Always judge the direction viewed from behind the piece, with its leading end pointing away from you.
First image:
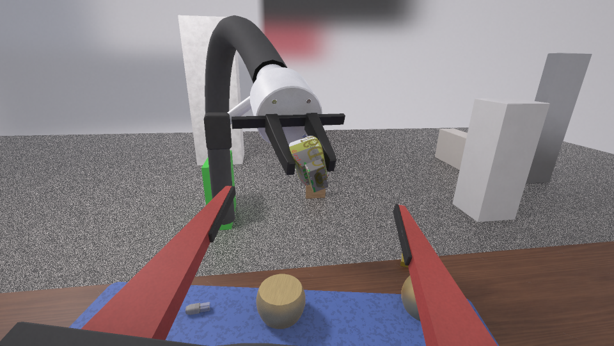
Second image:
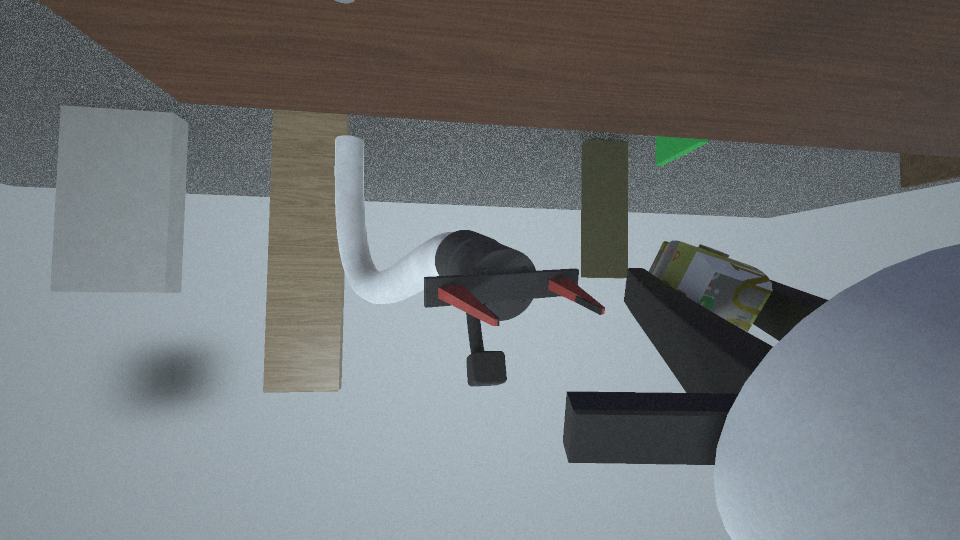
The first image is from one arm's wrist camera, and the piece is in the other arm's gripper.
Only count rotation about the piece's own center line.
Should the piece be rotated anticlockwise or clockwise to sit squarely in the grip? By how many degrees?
Anticlockwise, 18°
